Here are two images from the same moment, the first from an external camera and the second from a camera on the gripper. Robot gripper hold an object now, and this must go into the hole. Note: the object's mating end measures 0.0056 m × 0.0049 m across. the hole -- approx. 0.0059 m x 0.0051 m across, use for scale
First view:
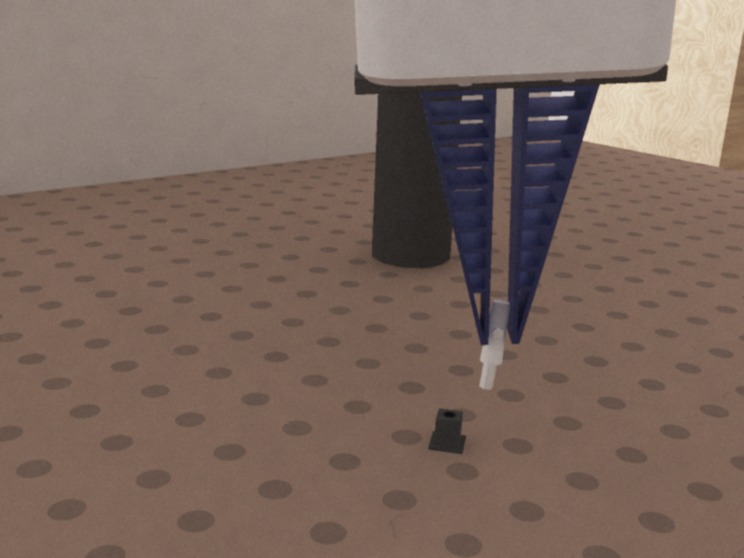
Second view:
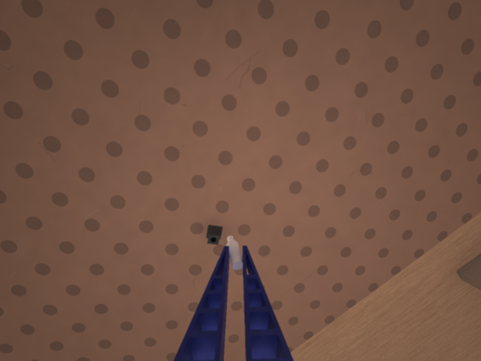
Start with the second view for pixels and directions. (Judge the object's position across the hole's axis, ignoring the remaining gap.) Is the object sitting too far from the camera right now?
No
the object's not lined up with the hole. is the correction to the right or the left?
to the left
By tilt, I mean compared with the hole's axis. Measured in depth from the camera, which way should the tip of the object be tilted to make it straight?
Toward the camera
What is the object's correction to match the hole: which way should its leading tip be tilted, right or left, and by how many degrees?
Right, 6 degrees
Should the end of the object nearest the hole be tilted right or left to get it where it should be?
right
